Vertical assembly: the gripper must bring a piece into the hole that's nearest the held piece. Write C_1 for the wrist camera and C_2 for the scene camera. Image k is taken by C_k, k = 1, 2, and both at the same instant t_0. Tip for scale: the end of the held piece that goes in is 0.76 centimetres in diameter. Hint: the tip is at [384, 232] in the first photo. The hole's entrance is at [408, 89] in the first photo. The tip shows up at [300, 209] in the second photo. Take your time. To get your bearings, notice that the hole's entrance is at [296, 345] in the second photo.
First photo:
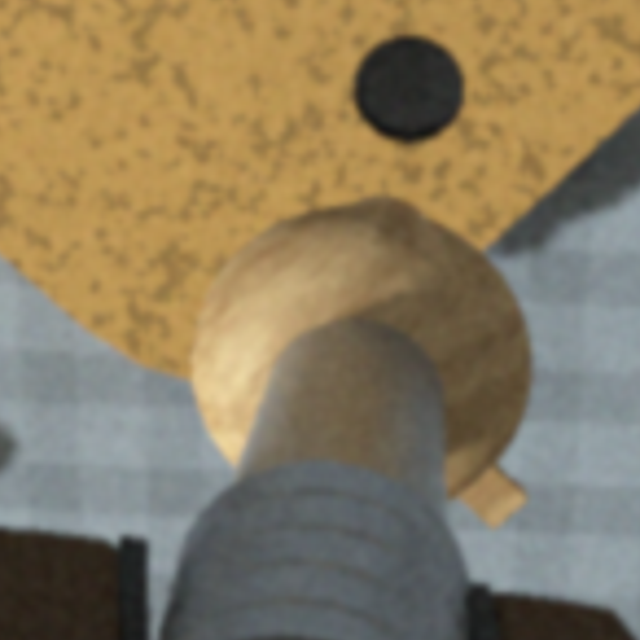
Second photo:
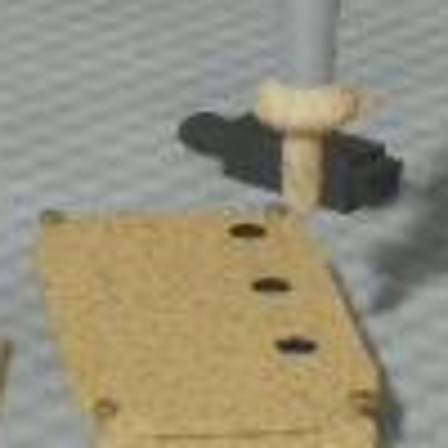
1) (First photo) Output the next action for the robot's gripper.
It's lined up and straight, so guide it straight in.
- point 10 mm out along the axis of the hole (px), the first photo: [401, 135]
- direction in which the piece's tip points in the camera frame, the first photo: [0.12, -0.50, 0.86]
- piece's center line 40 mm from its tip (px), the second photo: [307, 12]
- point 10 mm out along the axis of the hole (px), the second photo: [297, 299]
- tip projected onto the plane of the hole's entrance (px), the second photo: [295, 345]
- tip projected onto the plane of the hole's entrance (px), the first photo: [408, 89]
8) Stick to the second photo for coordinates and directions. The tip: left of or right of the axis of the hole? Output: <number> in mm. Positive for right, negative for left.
0
